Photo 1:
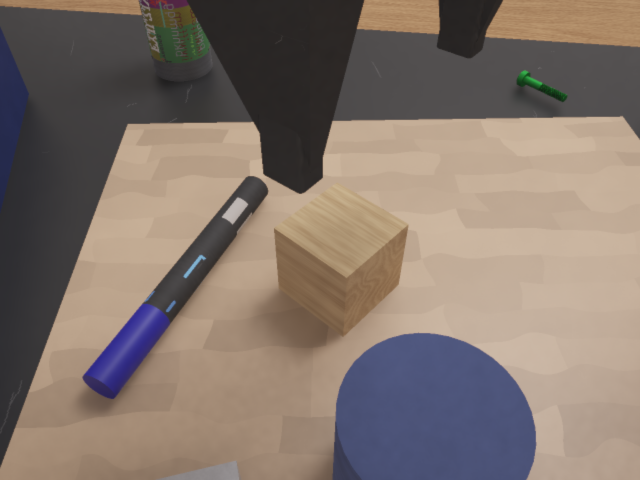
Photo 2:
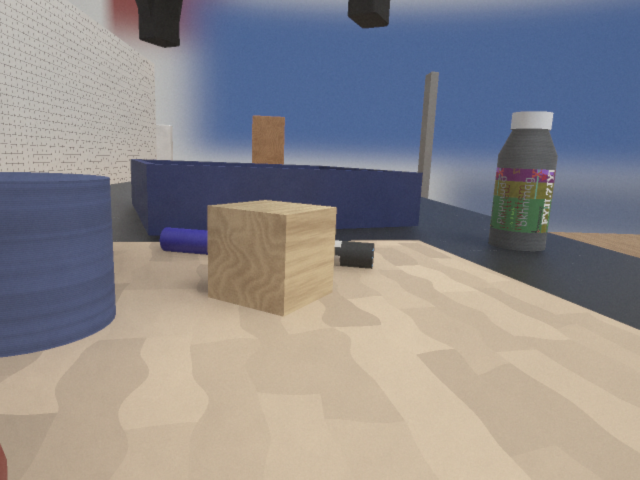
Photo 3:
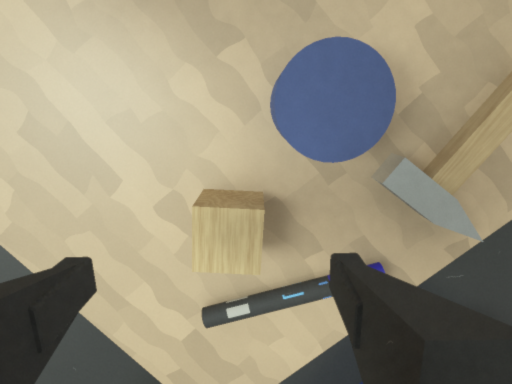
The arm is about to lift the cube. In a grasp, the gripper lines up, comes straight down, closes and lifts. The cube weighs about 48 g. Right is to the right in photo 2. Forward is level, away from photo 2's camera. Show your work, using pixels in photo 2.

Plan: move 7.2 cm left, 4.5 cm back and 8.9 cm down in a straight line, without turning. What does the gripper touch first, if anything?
Path of the gripper's tip: (251, 33) to (15, 267)
Height above the table: 11.4 cm to 2.6 cm
After 8.2 cm, a finger hits the cylinder at (42, 173).
Answer: The cylinder
